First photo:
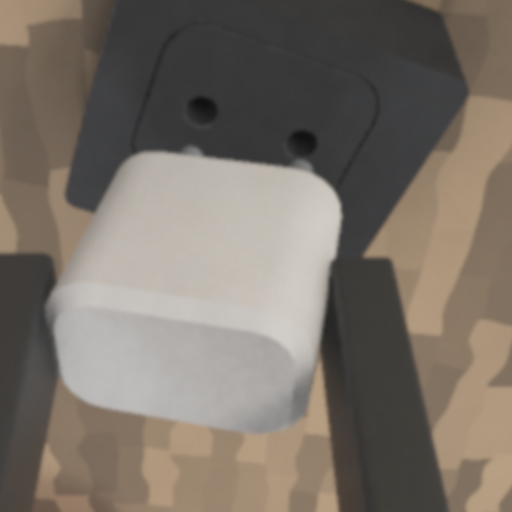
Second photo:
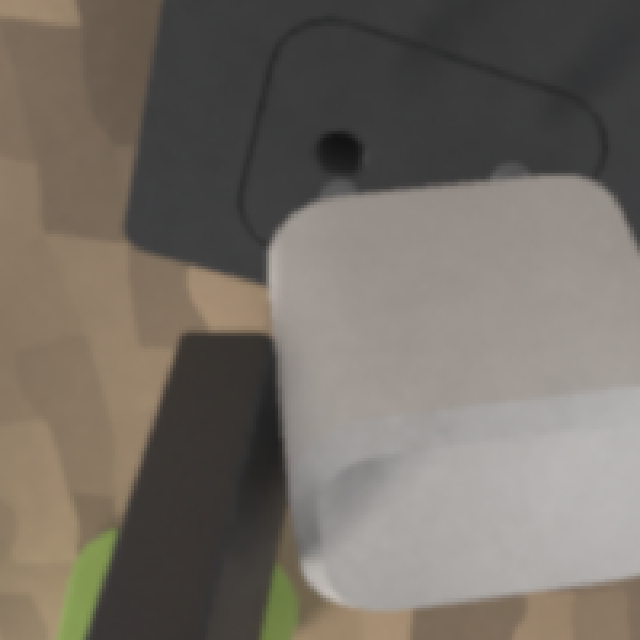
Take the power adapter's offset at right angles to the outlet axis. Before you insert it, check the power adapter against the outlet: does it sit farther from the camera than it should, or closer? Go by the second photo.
Closer

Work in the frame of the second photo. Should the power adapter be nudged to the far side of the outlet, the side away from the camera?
Yes

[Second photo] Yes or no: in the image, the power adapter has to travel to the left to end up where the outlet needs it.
Yes

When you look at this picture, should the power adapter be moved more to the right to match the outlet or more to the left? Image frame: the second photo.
left

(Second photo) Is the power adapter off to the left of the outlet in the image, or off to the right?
It's off to the right.

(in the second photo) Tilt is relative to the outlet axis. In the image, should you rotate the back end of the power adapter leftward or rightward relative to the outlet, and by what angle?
Leftward, 11.2°

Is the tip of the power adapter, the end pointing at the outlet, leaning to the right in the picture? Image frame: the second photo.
No

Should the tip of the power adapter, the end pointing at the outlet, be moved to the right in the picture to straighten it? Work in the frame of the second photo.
Yes

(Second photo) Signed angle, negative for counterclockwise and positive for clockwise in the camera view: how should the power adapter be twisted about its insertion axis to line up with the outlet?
19.3°
